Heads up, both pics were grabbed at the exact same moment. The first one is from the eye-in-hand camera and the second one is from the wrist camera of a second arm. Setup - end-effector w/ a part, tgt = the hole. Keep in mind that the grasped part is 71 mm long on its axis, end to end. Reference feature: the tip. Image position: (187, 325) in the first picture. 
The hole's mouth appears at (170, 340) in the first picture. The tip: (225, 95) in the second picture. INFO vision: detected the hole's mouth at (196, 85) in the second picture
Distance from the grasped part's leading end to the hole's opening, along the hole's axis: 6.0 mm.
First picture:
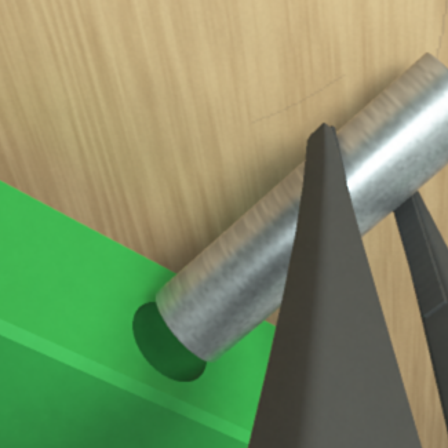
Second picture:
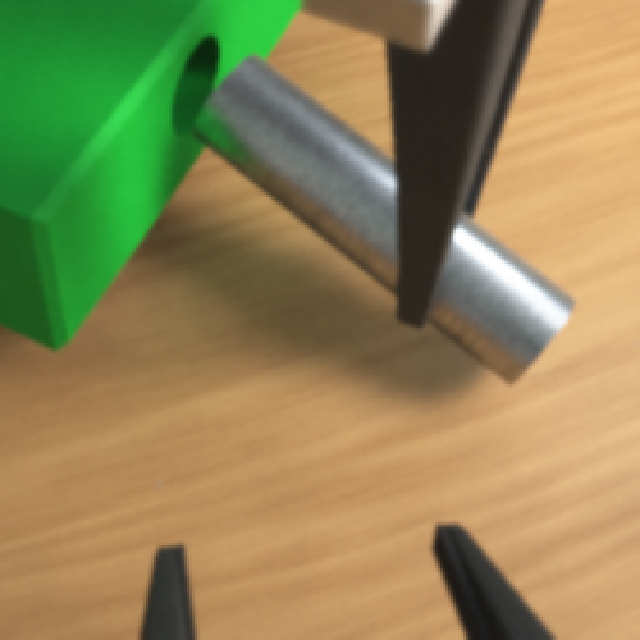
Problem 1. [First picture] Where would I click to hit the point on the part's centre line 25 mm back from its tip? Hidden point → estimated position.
(278, 246)
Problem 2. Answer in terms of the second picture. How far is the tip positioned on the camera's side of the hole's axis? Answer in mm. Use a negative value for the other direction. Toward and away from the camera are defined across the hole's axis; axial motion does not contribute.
0
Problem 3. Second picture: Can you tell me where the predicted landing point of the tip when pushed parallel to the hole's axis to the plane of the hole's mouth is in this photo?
(196, 85)
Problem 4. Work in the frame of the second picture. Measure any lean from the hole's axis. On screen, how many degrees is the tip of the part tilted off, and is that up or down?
17.8°, up
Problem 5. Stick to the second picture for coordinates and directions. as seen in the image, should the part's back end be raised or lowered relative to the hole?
it should be raised.
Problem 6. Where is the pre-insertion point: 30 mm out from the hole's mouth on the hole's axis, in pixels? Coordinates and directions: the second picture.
(350, 139)
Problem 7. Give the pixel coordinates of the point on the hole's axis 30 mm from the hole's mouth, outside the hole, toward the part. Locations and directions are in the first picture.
(263, 258)
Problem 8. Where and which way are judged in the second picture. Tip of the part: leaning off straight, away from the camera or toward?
Toward
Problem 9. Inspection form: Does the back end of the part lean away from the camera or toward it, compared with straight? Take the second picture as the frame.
The back end leans 4.3° away from the camera.
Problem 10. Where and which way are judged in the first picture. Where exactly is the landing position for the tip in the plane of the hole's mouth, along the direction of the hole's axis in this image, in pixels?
(170, 340)
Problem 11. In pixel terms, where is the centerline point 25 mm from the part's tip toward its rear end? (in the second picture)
(335, 181)
